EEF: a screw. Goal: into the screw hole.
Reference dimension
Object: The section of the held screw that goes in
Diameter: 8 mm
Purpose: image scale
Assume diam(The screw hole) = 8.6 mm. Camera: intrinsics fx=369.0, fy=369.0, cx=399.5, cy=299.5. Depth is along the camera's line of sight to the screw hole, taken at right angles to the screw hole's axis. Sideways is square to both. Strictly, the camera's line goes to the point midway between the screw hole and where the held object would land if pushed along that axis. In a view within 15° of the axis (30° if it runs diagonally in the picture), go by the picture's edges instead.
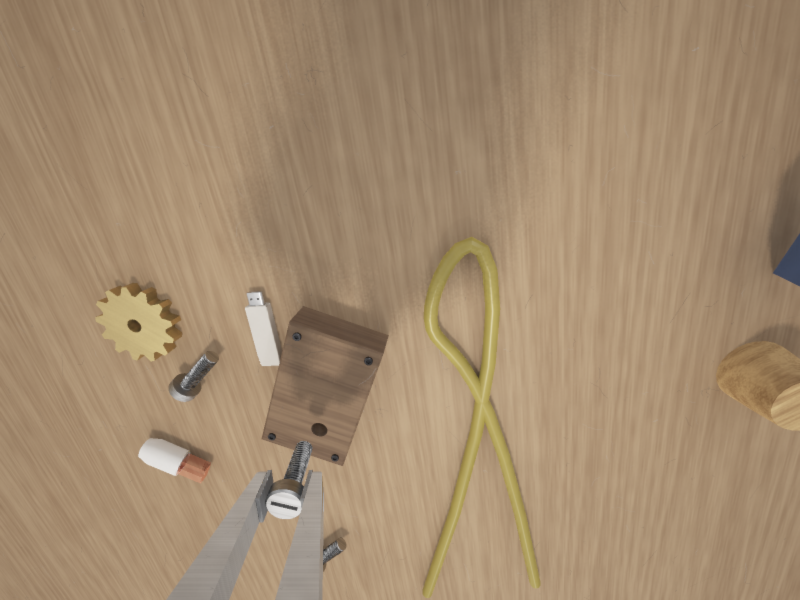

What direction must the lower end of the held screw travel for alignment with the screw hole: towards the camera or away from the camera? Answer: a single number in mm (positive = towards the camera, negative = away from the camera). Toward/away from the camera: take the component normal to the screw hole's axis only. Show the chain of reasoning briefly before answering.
Tip at (304, 447), screw hole at (319, 429)
Gap along the axis ≈ 17.6 mm
Pushed straight in, it lands at (316, 422)
Its miss has a component of 5.8 px towards the camera
Scale that way ≈ 1.53 px/mm
Offset = 5.8 / 1.53 = 3.8 mm
So: -3.8
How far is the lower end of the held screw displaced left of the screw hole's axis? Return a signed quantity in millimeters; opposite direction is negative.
3.1
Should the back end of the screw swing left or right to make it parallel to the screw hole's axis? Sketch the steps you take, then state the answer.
Tip at (304, 447)
30 mm back along its center line: (285, 502)
If it were straight, that would be at (278, 503)
The difference has a component of 6.3 px right
At about 2.58 px/mm, that's 6.3 / 2.58 = 2.4 mm
Its back end leans asin(2.4 / 30) = 5° that way, so its tip points left
So: Left
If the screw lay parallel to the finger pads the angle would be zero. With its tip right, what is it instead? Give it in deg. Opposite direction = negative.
0
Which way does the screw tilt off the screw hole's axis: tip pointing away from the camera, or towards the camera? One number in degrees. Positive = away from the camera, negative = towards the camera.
3
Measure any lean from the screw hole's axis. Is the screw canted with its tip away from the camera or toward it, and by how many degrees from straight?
Tip away from the camera, 3°
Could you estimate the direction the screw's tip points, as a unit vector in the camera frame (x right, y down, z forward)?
[0.00, -0.34, 0.94]
